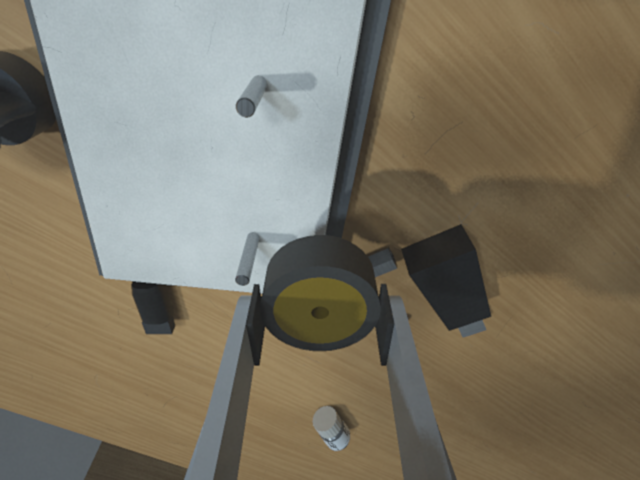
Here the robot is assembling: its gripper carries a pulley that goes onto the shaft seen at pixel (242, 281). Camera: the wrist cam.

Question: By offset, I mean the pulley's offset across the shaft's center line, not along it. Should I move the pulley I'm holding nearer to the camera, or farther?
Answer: I should move it farther.
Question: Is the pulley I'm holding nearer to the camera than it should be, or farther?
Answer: It's nearer than it should be.
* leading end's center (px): [320, 278]
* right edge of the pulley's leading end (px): [372, 284]
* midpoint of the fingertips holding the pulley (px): [320, 304]
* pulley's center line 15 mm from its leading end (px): [320, 304]
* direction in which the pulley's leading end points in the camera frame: [0.00, -0.58, 0.82]
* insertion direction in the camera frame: [0.00, -0.58, 0.82]
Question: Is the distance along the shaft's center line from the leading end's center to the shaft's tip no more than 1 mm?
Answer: yes
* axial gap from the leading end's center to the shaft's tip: 0.2 mm
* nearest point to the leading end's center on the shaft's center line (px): [242, 281]
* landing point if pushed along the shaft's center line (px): [320, 278]
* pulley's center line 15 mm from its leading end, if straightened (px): [320, 304]
